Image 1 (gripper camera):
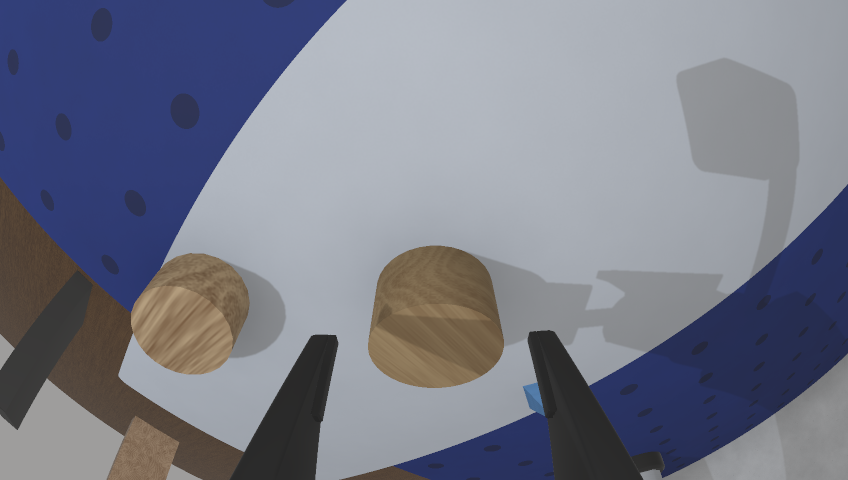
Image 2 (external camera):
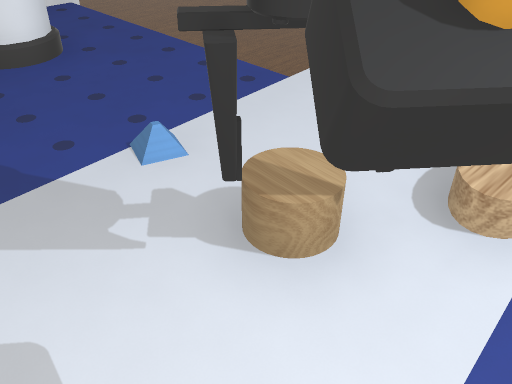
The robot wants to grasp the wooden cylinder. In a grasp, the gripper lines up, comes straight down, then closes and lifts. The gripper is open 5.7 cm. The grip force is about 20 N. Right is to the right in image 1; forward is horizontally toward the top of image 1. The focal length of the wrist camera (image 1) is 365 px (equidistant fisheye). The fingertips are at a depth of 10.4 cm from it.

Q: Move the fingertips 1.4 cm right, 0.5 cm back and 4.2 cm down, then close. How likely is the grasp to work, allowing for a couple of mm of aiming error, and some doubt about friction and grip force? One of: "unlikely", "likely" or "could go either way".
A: unlikely
